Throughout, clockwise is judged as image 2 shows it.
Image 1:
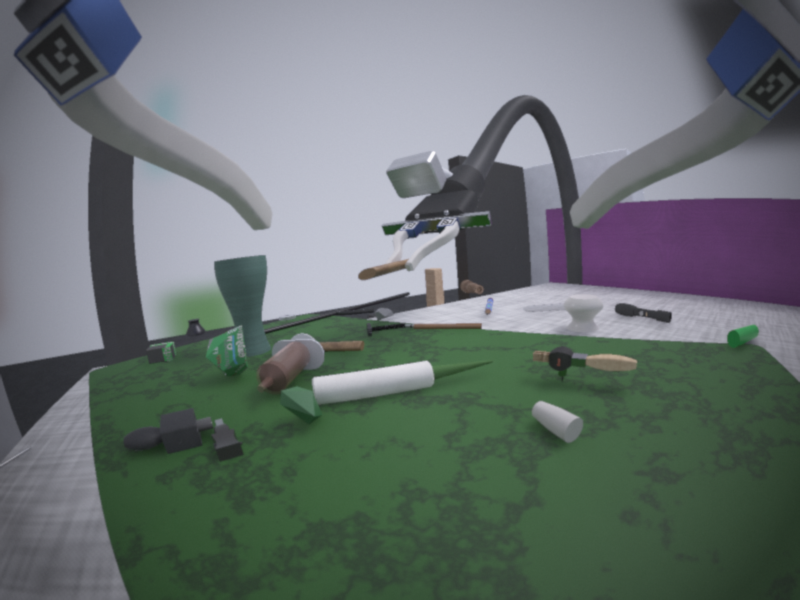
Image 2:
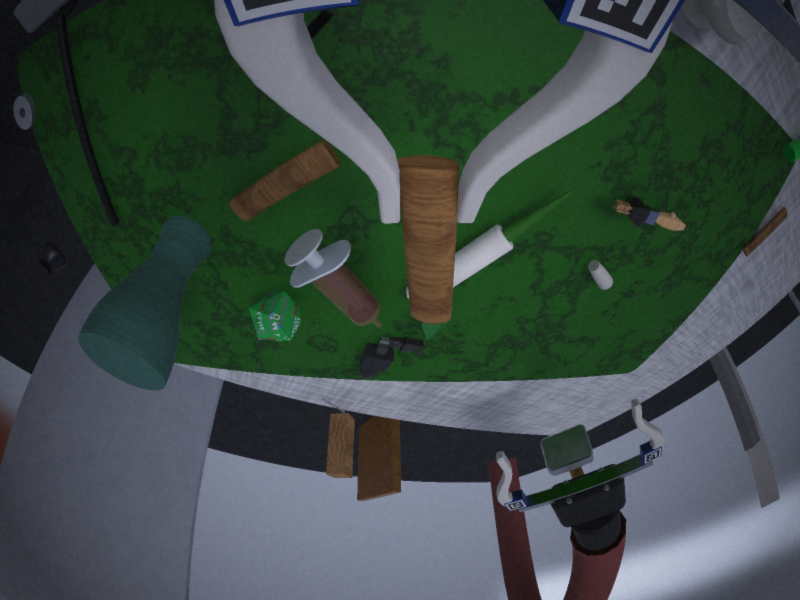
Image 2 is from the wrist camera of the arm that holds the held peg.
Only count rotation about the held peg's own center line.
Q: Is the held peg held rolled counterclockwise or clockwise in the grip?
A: Clockwise
